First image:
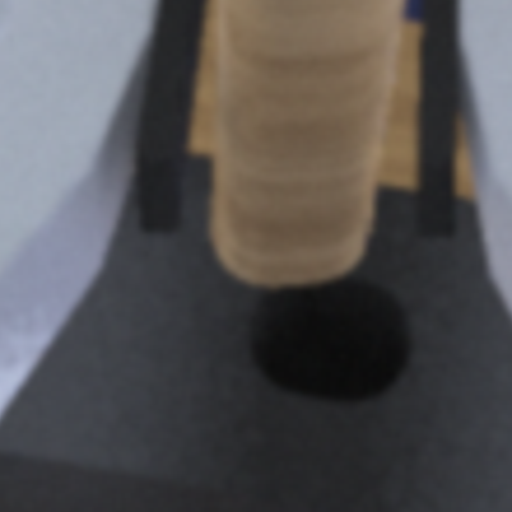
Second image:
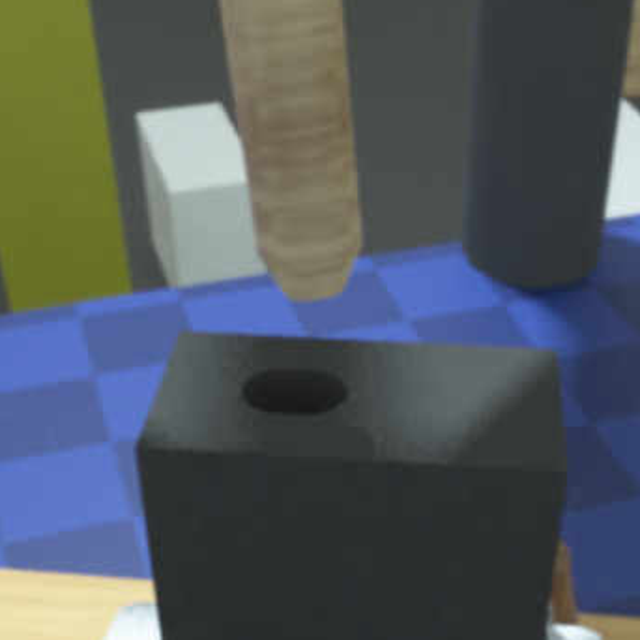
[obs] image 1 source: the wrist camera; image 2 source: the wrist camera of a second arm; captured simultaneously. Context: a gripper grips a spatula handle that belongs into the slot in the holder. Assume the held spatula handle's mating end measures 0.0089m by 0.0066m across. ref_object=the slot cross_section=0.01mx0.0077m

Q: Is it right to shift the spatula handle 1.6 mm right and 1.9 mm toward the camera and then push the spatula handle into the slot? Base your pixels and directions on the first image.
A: No. Swing the spatula handle's back end 5° left, pivoting on its leading end. Roll it 17° clockwise, as seen from its back end. Then make that move, and guide it straight in.
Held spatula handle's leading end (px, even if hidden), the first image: [288, 250]
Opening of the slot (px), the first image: [330, 336]
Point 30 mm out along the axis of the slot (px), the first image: [304, 165]
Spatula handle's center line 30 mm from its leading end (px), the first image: [306, 48]
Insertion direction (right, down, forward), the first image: [0.05, 0.51, 0.86]
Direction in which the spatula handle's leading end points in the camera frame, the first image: [-0.04, 0.52, 0.85]
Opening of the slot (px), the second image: [294, 391]
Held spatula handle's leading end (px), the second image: [314, 288]
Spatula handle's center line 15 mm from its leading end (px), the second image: [294, 119]
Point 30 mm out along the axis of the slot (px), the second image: [284, 65]
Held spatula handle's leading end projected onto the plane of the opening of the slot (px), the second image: [316, 399]
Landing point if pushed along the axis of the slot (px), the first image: [298, 311]
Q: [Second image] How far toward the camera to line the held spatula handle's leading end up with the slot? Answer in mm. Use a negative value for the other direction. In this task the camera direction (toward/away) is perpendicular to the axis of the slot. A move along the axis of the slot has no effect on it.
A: -1.5
